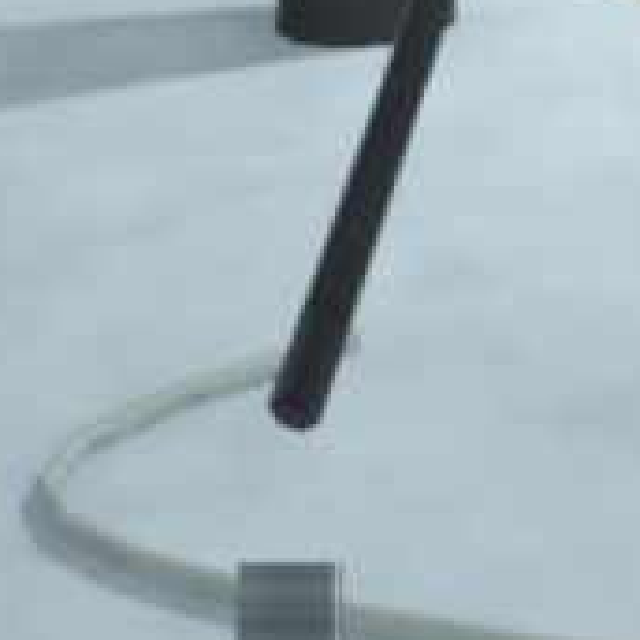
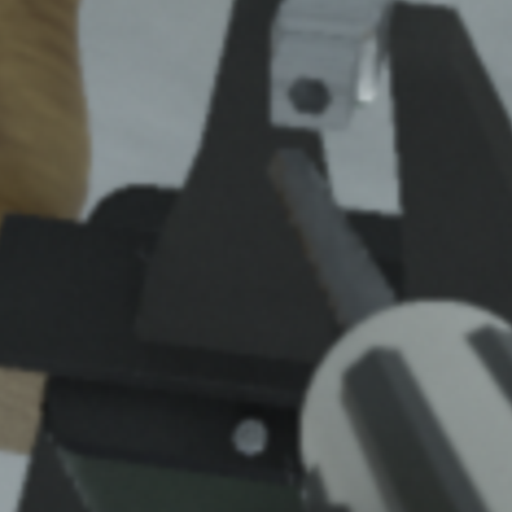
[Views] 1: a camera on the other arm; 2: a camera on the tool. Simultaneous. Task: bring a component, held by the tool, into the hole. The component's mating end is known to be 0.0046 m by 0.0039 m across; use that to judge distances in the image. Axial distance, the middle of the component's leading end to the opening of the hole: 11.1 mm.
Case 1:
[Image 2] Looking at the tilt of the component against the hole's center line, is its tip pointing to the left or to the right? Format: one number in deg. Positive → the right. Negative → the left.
-10
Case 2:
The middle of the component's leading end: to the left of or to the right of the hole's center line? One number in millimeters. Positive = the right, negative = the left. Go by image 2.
+1
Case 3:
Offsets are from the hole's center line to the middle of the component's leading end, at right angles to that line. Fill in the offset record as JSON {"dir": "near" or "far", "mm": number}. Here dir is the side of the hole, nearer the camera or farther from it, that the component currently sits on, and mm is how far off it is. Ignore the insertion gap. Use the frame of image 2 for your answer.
{"dir": "far", "mm": 2}
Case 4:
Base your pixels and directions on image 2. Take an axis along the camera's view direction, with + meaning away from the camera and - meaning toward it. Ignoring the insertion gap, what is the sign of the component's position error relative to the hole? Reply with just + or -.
+
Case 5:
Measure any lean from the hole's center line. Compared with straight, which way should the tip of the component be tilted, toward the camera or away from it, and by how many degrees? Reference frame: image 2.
Toward the camera, 24°
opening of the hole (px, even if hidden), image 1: (290, 568)
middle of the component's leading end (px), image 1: (292, 417)
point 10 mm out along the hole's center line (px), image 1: (291, 436)
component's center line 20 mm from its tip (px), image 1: (355, 230)
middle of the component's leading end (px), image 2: (289, 168)
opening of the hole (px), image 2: (309, 96)
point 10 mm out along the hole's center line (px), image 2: (291, 146)
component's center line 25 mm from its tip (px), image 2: (321, 227)
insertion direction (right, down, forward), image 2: [0.18, -0.38, 0.91]
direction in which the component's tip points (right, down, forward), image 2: [-0.12, -0.04, 0.99]
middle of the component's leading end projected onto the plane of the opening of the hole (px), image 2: (310, 112)
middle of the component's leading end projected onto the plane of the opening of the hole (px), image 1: (291, 565)
